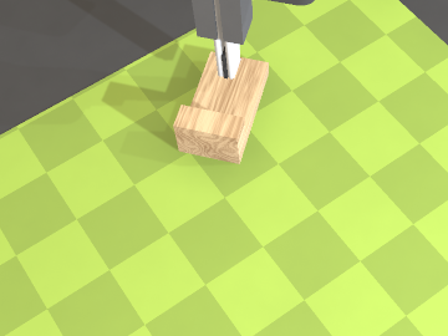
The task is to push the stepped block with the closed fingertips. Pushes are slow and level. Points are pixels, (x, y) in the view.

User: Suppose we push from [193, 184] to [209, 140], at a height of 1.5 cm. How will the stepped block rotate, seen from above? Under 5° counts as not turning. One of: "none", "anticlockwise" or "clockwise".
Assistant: none
